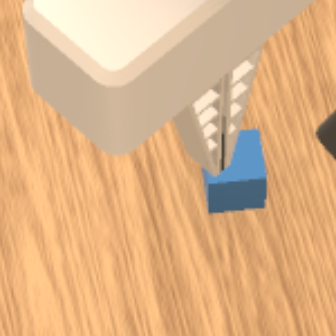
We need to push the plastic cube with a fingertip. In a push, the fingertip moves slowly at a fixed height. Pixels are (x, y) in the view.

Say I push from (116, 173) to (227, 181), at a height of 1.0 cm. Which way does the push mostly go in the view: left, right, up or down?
right

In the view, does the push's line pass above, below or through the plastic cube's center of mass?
Below it

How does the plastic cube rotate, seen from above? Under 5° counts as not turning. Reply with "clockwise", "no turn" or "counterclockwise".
counterclockwise
